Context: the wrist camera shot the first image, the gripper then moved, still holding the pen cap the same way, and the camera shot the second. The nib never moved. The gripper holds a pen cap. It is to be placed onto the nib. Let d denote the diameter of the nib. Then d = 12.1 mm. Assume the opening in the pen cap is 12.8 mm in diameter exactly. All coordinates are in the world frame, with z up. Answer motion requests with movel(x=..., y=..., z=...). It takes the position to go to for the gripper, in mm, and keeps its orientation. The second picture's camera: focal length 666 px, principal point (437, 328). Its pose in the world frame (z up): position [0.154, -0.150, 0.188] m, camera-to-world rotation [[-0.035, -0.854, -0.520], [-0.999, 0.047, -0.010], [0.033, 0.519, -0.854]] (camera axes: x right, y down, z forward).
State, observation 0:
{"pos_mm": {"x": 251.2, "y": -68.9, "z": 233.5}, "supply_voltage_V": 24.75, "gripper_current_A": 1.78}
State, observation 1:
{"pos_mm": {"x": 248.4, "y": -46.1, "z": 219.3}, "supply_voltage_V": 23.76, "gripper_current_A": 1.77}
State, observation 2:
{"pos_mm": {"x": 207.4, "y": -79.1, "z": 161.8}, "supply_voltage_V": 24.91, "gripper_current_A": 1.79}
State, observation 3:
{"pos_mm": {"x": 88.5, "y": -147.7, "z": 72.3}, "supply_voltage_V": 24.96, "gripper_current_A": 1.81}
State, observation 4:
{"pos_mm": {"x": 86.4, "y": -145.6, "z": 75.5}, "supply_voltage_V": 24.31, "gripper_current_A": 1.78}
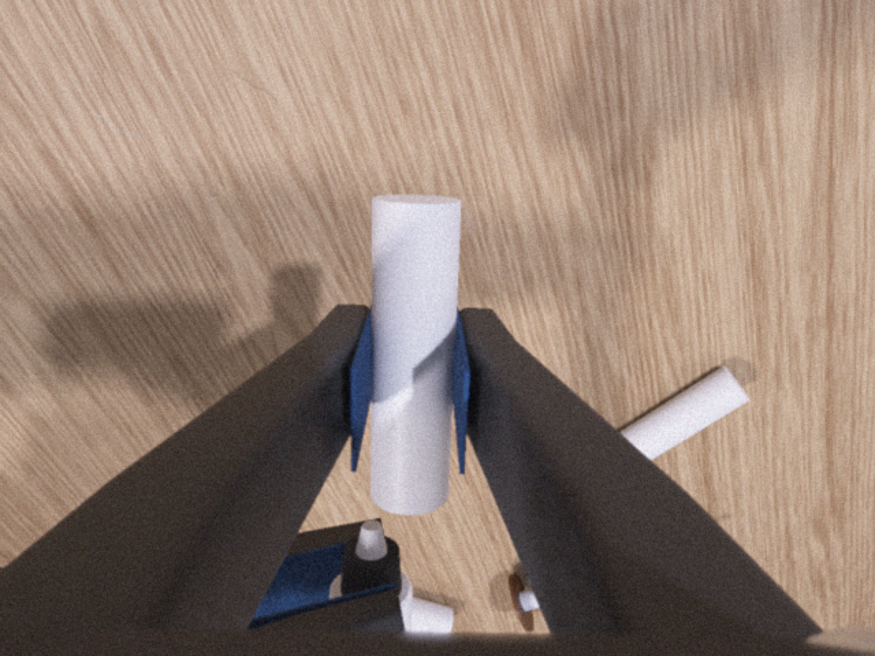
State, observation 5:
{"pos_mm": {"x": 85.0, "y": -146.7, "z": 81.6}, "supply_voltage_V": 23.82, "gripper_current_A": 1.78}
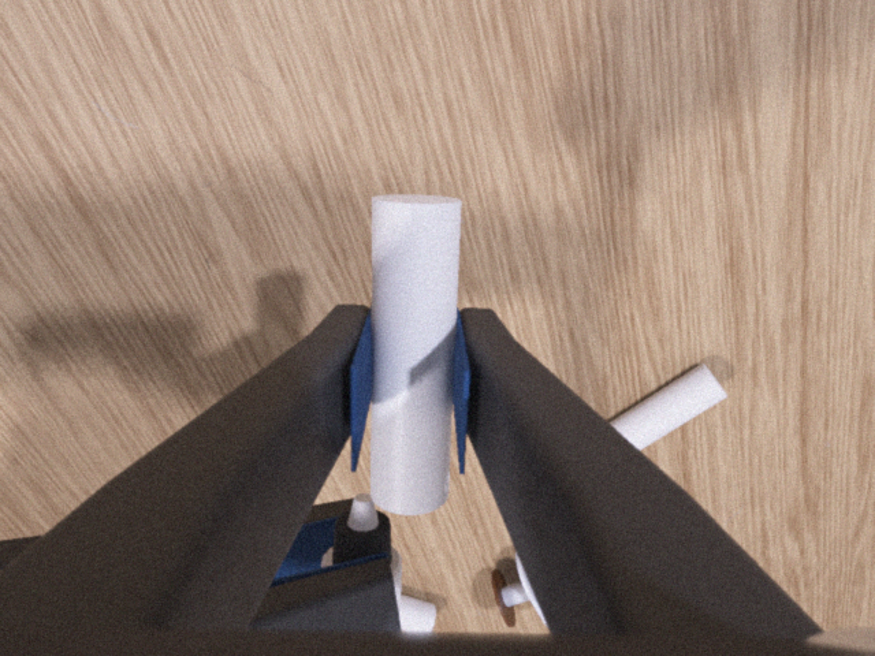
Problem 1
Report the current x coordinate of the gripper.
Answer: 85.0
